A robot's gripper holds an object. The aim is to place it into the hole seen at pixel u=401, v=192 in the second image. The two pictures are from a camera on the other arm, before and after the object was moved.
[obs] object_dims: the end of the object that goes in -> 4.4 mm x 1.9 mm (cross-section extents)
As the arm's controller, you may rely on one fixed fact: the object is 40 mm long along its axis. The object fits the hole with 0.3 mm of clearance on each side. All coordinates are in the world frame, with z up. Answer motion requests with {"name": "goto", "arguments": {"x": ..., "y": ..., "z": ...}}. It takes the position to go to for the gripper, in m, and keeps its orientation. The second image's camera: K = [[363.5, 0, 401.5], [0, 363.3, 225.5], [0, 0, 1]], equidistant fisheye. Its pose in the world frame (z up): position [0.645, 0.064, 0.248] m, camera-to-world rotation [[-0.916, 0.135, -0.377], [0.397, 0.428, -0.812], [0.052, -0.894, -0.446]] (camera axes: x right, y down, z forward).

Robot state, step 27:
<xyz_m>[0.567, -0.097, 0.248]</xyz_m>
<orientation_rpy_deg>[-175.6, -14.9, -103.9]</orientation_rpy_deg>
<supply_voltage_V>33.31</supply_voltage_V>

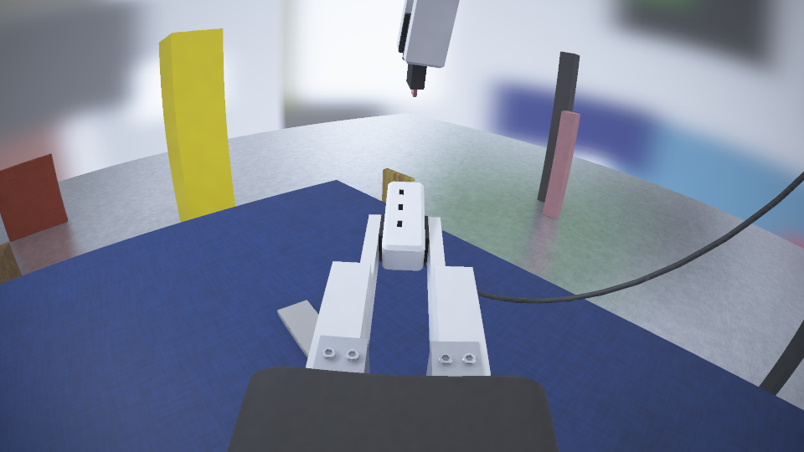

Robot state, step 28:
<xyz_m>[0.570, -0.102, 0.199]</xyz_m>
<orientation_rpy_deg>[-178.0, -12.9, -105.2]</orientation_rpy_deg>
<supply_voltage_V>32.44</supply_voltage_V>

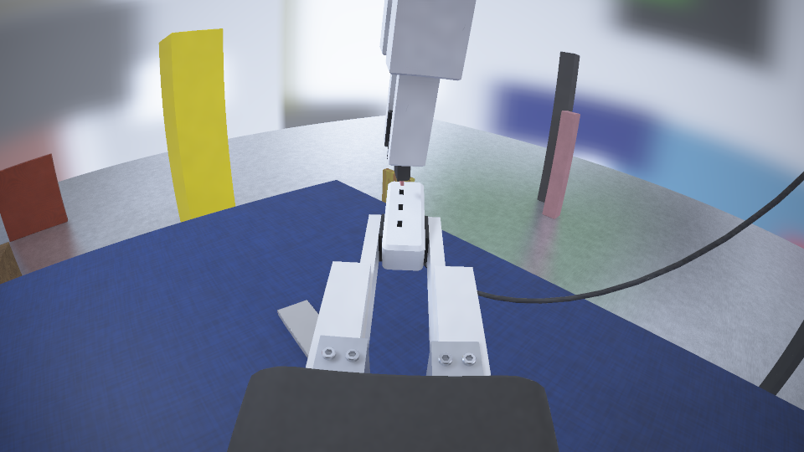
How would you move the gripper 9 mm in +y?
{"name": "goto", "arguments": {"x": 0.570, "y": -0.093, "z": 0.199}}

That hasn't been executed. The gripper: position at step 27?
[0.567, -0.097, 0.248]

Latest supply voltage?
32.44 V

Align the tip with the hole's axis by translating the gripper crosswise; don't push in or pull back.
{"name": "goto", "arguments": {"x": 0.570, "y": -0.102, "z": 0.199}}
